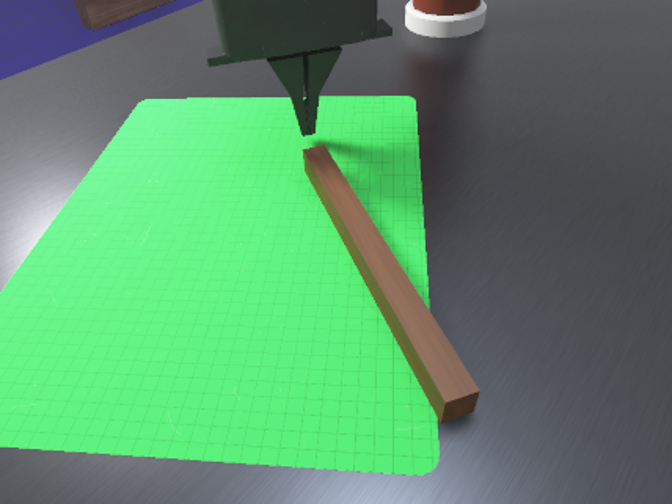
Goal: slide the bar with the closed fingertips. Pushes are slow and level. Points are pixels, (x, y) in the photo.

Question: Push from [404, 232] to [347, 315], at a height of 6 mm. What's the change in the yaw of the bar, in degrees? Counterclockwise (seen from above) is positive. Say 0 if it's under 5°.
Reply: -15

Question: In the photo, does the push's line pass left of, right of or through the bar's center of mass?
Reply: Right of it

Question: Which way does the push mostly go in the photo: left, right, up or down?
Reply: down
